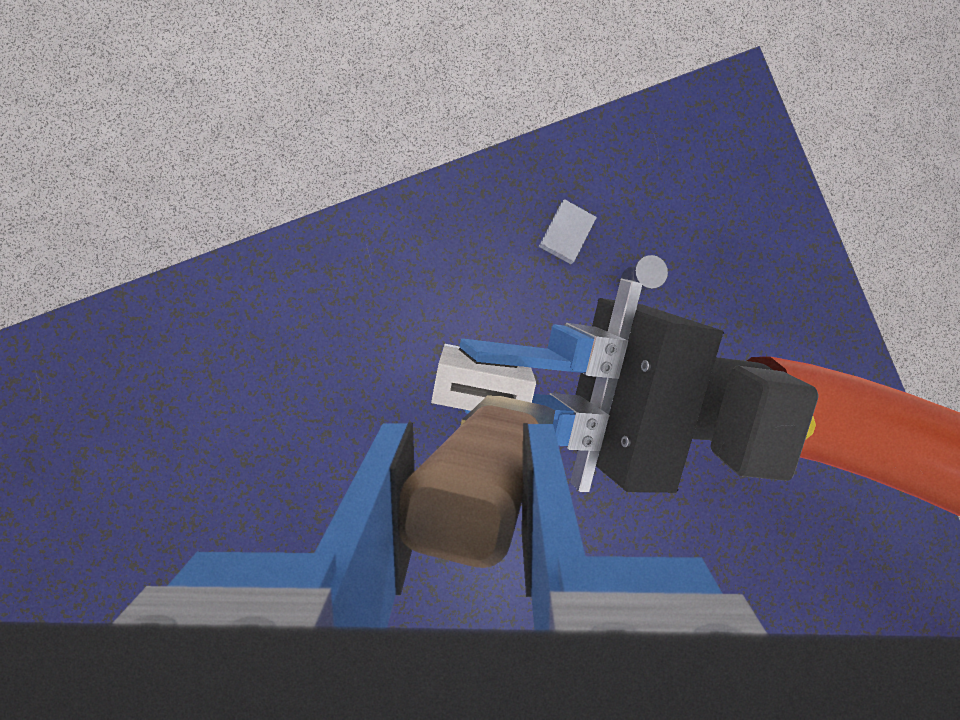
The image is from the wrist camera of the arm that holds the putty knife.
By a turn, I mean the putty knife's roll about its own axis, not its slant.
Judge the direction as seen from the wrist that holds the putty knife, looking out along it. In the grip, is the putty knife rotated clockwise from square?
yes

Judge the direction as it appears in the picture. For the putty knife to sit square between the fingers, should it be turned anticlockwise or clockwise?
anticlockwise

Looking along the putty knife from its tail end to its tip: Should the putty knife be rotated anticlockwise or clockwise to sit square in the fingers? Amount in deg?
11 degrees anticlockwise

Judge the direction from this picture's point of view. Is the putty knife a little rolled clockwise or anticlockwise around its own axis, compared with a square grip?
clockwise
